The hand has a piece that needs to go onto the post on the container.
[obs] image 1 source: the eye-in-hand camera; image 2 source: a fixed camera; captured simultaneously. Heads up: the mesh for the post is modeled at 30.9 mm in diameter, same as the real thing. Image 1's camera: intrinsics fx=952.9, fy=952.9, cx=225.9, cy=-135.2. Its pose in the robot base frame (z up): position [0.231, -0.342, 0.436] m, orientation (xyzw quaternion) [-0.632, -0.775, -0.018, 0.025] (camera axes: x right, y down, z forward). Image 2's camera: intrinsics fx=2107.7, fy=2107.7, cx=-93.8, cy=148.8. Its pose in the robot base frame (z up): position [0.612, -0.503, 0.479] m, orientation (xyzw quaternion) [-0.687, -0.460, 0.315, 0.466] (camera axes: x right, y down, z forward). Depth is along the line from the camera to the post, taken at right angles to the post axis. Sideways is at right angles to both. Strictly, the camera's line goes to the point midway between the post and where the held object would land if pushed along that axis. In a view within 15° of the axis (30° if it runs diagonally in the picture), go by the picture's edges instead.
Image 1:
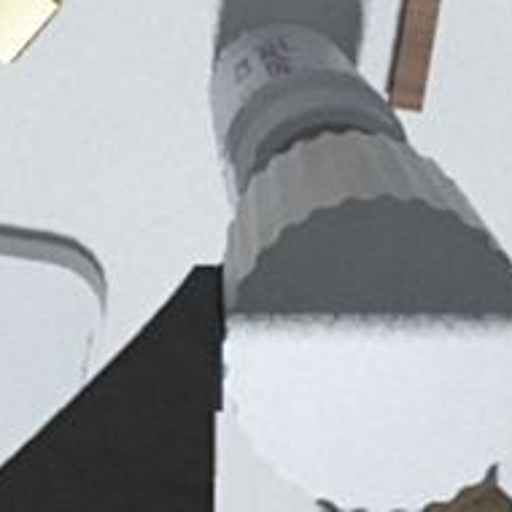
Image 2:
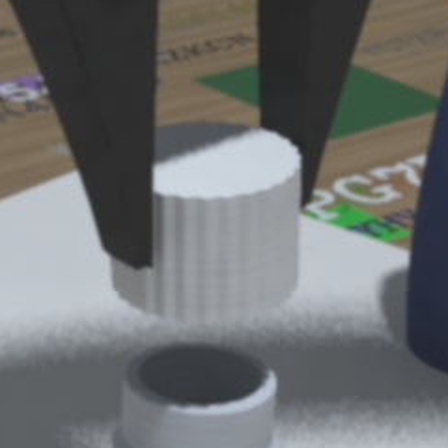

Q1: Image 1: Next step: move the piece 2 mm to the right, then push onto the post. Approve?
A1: No. Tilt the piece's tail end 3.3° to the right, pivoting on its leading end. Then make that move, and push it straight on.
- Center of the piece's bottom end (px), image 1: [352, 259]
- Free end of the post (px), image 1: [333, 198]
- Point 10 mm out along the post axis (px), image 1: [344, 220]
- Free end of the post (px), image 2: [200, 375]
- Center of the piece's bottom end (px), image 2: [204, 279]
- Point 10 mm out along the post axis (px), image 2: [202, 331]
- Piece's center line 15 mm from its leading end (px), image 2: [204, 211]
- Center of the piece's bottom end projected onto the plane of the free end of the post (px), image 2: [198, 378]
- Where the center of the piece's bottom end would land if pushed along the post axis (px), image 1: [326, 204]
